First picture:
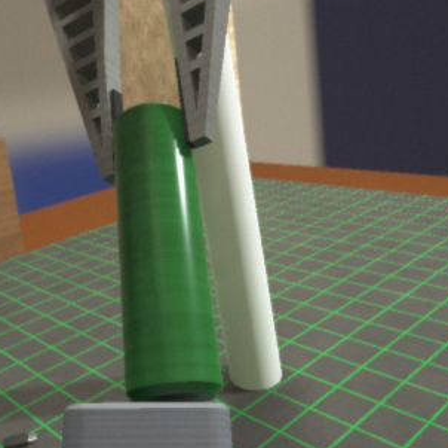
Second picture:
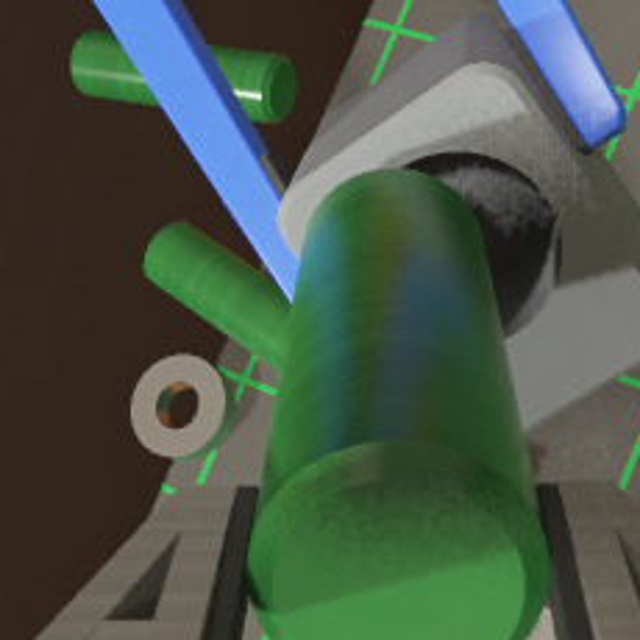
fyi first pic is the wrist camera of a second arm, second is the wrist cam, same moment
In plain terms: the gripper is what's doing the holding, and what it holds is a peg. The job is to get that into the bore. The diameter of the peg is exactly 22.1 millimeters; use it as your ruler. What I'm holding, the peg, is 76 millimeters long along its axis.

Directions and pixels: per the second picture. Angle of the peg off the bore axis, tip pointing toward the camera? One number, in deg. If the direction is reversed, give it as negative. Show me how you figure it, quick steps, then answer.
Tip at (392, 251)
50 mm back along its center line: (395, 431)
If it were straight, that would be at (352, 431)
The difference has a component of 6.4 px toward the camera
At about 10.09 px/mm, that's 6.4 / 10.09 = 0.6 mm
Its back end leans asin(0.6 / 50) = 1° that way, so its tip points away from the camera
Answer: -1
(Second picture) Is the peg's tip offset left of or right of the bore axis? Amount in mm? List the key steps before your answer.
Tip at (392, 251), bore at (457, 253)
Gap along the axis ≈ 1.7 mm
Pushed straight in, it lands at (393, 247)
Its miss has a component of 63.6 px left
Scale that way ≈ 8.14 px/mm
Offset = 63.6 / 8.14 = 7.8 mm
Answer: Left, 7.8 mm
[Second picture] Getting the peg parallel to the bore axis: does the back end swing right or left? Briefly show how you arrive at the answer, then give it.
Tip at (392, 251)
50 mm back along its center line: (395, 431)
If it were straight, that would be at (352, 431)
The difference has a component of 43.2 px right
At about 11.26 px/mm, that's 43.2 / 11.26 = 3.8 mm
Its back end leans asin(3.8 / 50) = 4° that way, so its tip points left
Answer: Left
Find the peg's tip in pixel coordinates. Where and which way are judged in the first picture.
(175, 400)
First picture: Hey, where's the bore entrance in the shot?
(148, 411)
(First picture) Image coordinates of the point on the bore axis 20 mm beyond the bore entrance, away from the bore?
(148, 323)
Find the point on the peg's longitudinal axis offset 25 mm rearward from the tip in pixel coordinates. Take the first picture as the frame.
(165, 292)
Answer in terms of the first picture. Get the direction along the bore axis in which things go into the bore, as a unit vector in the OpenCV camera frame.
[0.01, 0.89, -0.46]
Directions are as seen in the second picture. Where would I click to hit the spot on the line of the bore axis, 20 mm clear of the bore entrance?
(451, 312)
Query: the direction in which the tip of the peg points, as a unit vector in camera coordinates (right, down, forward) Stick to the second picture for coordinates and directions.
[0.00, -0.40, 0.92]
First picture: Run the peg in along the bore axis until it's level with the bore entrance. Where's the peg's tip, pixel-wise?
(175, 408)
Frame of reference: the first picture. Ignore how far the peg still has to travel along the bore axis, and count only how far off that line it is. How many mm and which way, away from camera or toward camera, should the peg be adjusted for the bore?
4.9 mm away from the camera.
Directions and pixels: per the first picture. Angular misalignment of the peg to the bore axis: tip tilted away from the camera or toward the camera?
Toward
